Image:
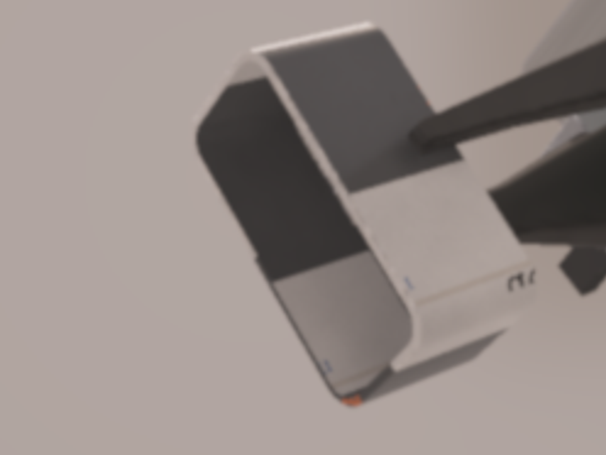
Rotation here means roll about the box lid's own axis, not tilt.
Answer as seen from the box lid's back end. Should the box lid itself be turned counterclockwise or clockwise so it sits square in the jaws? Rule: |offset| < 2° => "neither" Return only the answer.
clockwise
